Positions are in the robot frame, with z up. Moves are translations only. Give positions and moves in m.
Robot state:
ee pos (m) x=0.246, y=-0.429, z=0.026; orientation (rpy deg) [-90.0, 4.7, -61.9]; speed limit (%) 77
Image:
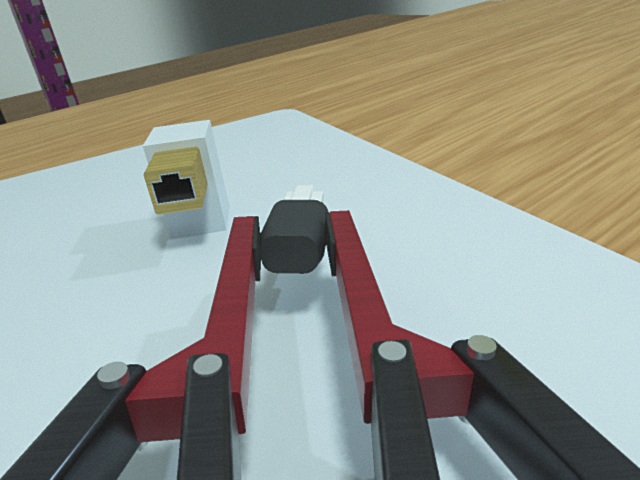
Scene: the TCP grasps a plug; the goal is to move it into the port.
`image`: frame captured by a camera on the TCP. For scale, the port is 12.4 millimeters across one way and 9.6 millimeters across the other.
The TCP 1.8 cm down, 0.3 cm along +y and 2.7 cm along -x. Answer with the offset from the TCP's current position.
x=-0.027, y=0.003, z=-0.018
